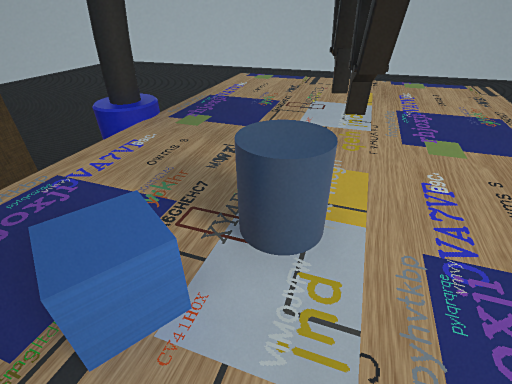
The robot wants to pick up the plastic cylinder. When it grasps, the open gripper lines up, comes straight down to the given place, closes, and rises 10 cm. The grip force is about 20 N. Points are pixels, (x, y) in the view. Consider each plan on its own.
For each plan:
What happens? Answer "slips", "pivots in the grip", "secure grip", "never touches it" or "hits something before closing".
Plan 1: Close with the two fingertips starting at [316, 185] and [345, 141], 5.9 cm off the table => slips
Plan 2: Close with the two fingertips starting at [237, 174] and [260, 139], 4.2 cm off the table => hits something before closing
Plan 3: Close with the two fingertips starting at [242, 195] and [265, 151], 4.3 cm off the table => secure grip
